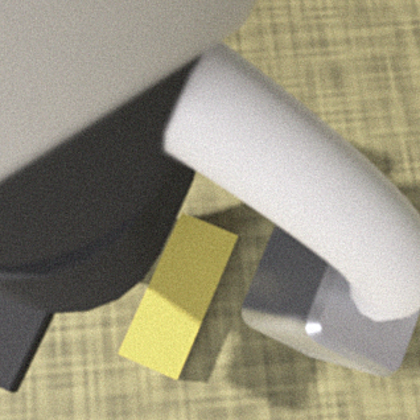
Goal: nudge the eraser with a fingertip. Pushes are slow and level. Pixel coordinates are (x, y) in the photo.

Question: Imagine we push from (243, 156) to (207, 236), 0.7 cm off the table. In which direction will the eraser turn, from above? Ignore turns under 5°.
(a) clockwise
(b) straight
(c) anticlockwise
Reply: b
